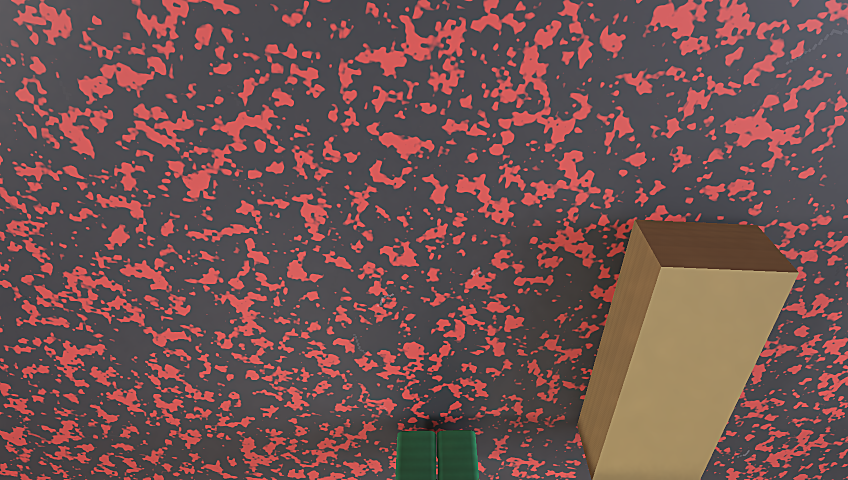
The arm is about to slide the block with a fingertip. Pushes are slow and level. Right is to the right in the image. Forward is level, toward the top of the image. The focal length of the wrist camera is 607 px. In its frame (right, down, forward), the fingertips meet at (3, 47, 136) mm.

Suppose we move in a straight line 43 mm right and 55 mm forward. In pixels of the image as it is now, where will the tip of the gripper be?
(682, 244)

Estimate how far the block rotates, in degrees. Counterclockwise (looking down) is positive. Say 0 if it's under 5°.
-22
